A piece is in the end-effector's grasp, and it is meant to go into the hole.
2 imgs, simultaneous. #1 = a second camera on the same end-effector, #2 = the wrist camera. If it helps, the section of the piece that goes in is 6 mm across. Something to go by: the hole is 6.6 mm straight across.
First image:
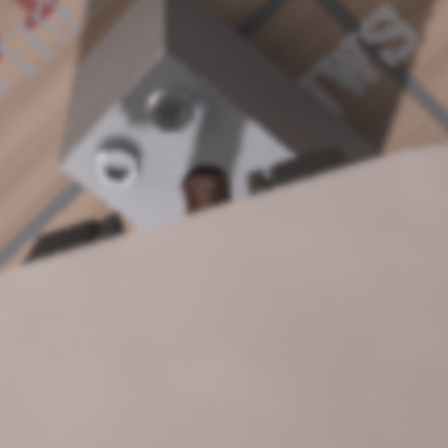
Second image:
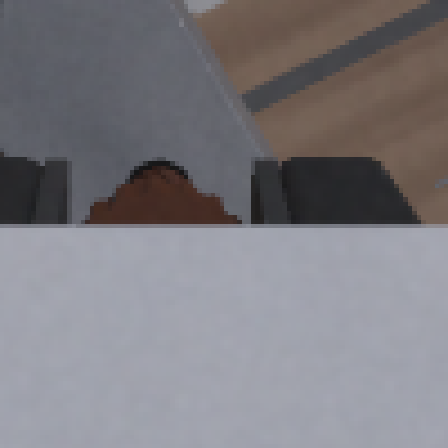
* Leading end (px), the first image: (207, 193)
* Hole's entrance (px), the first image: (206, 186)
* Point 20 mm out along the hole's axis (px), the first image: (214, 269)
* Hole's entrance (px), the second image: (159, 194)
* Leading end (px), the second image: (159, 198)
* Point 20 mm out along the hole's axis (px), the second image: (159, 247)
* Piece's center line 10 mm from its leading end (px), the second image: (159, 223)
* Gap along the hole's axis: 1.8 mm
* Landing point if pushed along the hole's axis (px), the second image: (159, 194)
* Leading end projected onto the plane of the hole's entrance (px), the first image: (206, 186)
